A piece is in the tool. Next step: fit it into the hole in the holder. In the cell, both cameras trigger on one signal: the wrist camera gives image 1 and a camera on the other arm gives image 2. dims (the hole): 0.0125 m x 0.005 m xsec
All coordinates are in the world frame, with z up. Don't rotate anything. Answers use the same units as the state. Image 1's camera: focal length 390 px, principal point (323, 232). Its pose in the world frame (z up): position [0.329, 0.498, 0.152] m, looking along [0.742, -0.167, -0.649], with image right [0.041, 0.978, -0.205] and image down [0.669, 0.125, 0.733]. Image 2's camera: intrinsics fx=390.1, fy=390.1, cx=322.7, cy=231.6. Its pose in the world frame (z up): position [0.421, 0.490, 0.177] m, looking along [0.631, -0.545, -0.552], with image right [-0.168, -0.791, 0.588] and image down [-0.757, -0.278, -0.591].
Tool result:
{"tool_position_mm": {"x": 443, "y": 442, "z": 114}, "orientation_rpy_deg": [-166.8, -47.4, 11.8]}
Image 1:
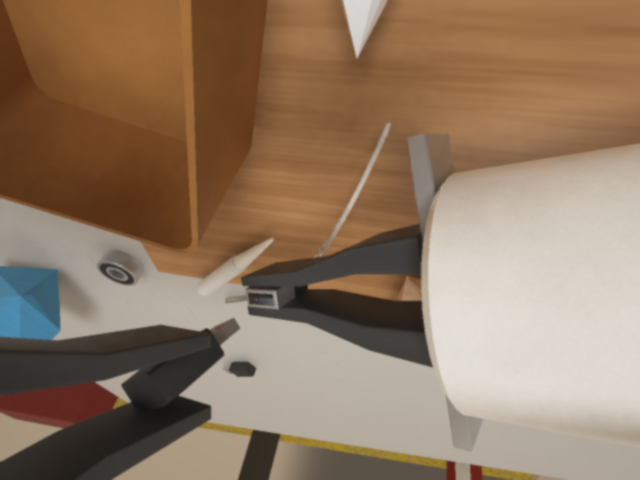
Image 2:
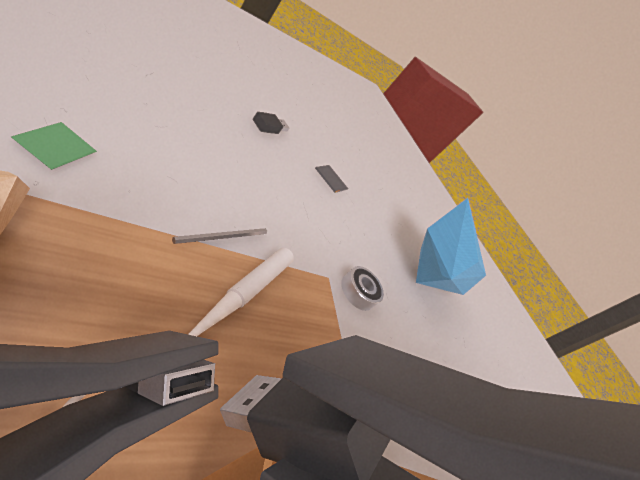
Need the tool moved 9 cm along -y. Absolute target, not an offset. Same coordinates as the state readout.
{"x": 443, "y": 352, "z": 114}
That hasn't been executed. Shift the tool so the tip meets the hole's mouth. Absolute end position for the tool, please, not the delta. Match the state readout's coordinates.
{"x": 453, "y": 446, "z": 95}
